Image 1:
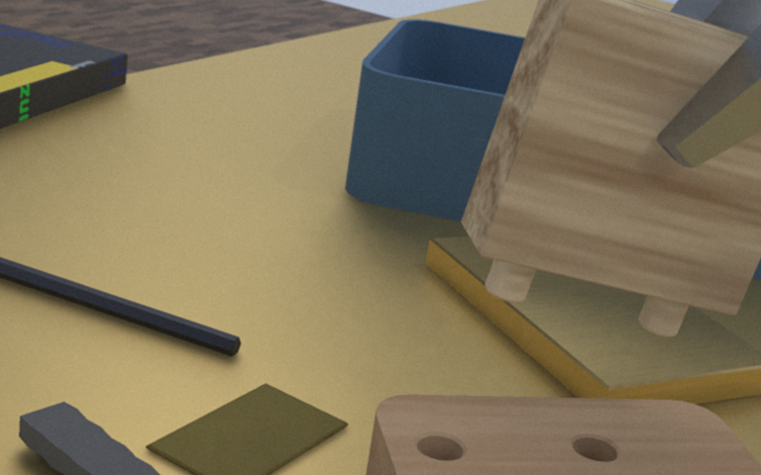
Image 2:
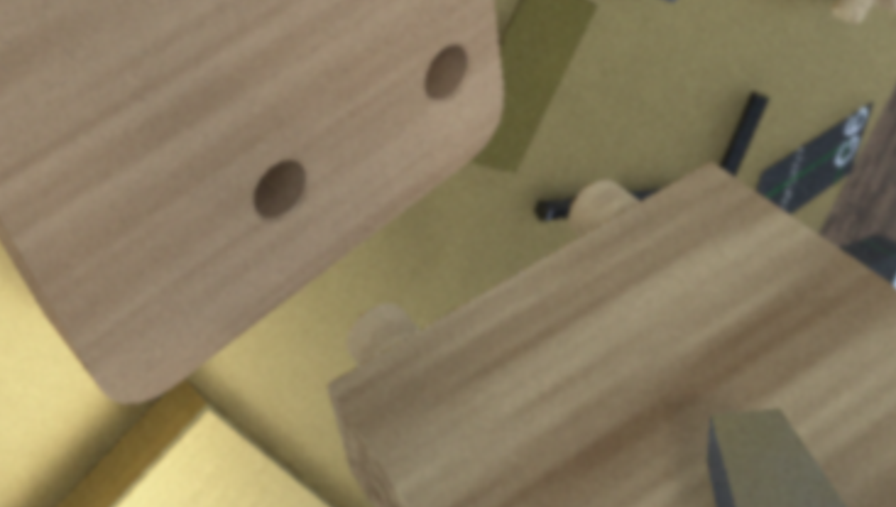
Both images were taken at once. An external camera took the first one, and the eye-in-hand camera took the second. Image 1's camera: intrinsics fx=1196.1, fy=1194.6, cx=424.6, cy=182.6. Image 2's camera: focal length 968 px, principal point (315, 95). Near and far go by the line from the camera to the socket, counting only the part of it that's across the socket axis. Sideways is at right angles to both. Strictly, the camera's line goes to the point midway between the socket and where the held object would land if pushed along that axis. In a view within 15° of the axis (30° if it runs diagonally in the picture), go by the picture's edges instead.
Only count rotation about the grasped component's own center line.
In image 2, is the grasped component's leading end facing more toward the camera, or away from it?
away
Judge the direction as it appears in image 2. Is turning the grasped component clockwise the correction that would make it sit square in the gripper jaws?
no
